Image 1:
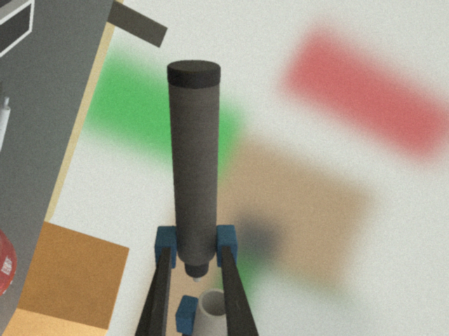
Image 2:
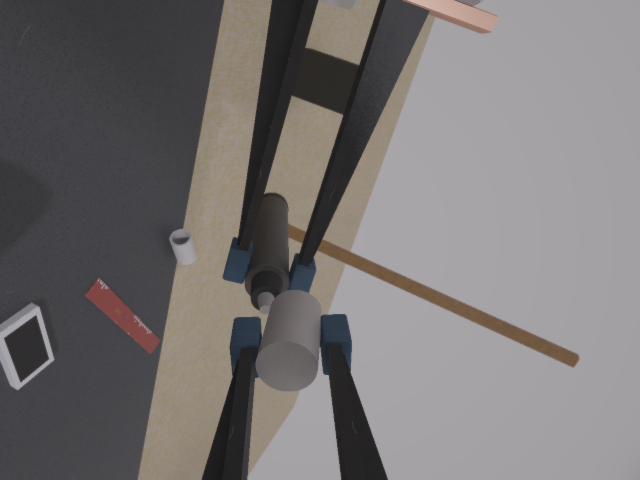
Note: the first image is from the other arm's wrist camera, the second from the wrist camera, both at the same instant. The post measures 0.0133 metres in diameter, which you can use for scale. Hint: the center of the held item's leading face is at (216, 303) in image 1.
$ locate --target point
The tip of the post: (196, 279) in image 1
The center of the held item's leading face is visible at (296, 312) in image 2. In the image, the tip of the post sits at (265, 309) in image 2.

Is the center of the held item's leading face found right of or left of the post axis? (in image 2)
Right

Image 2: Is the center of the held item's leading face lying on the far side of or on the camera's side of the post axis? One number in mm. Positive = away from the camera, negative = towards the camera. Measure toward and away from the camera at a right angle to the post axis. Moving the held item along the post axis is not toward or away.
-5.1

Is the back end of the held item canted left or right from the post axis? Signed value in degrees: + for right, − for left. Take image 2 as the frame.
-7

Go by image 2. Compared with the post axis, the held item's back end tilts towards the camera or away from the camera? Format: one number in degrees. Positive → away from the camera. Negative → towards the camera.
-1

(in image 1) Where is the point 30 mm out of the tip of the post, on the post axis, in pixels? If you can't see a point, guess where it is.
(197, 316)

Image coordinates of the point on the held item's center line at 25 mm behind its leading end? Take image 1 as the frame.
(209, 332)

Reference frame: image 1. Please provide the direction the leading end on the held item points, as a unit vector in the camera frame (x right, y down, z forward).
[0.15, -0.85, -0.50]

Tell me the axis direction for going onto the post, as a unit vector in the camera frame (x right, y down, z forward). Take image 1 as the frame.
[0.03, -0.87, -0.50]

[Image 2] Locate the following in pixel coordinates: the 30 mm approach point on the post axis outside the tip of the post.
(261, 362)

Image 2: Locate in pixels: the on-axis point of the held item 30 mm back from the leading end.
(286, 367)

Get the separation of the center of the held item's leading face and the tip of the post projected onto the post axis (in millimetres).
9.0 mm

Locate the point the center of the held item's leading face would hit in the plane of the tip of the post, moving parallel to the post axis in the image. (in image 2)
(295, 298)

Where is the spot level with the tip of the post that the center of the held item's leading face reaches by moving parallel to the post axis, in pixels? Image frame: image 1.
(216, 291)
